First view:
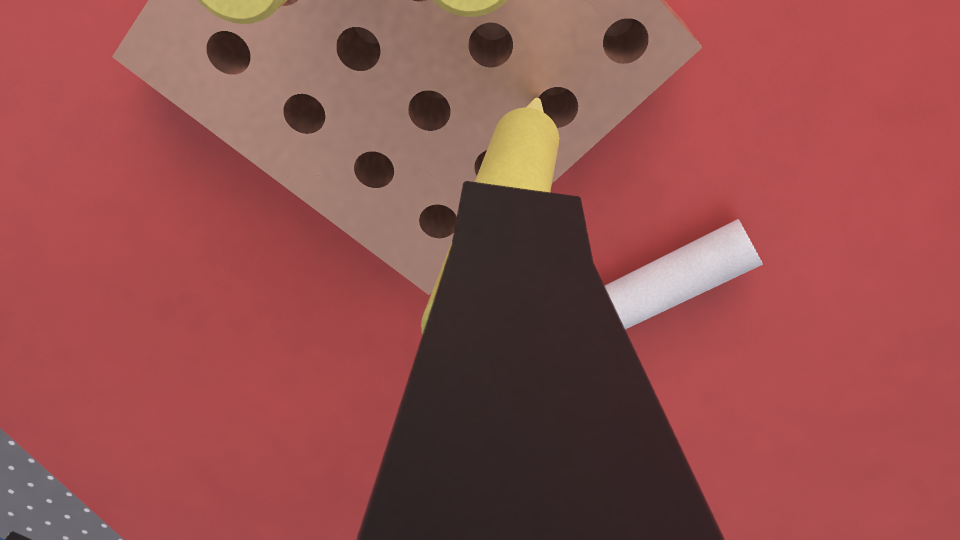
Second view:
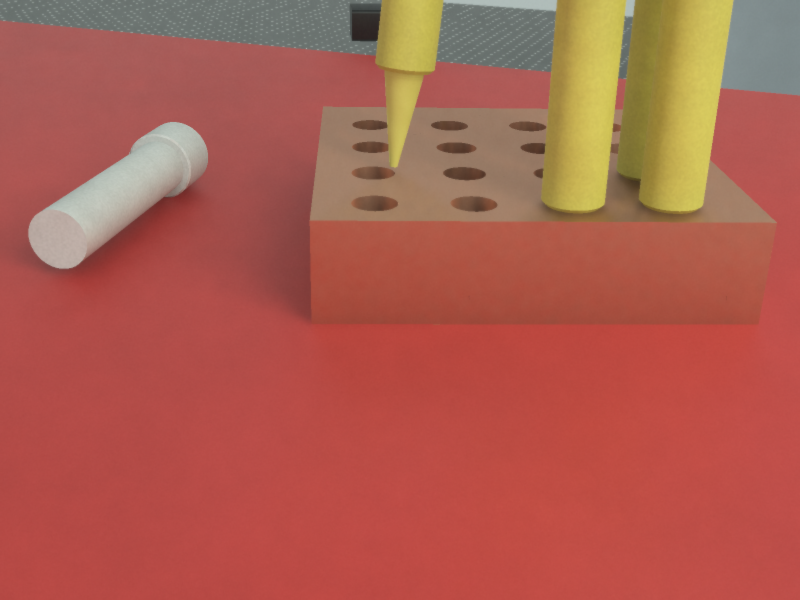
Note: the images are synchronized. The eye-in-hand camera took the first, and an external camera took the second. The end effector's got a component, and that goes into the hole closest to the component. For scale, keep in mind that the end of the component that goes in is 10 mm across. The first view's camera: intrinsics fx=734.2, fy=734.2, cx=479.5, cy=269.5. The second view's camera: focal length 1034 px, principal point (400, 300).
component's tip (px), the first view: (537, 101)
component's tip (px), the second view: (393, 166)
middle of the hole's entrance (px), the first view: (556, 107)
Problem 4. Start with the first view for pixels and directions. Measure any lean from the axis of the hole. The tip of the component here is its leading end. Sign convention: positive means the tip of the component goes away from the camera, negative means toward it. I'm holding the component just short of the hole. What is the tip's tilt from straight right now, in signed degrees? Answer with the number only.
2
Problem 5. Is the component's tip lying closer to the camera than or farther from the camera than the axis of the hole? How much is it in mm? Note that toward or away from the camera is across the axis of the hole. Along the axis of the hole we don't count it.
2.7 mm closer
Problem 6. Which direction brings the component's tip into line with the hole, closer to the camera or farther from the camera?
farther
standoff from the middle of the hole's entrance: 1.2 mm
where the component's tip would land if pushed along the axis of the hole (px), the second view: (393, 170)
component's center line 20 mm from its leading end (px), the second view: (402, 86)
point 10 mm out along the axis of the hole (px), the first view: (558, 122)
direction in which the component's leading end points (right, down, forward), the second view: [-0.12, 0.93, 0.34]
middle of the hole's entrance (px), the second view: (373, 172)
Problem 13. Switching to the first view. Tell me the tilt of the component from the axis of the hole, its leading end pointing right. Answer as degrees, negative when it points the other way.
7
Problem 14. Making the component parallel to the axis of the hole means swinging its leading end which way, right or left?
left
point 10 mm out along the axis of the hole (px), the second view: (373, 133)
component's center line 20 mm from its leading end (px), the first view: (528, 131)
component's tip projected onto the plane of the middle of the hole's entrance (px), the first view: (536, 99)
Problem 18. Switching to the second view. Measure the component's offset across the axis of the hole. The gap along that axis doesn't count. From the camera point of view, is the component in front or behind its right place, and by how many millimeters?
Behind, 2.1 mm
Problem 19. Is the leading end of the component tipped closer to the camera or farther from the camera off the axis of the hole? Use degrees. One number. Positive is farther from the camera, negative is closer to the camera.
-4
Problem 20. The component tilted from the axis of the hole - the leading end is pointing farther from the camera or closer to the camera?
closer
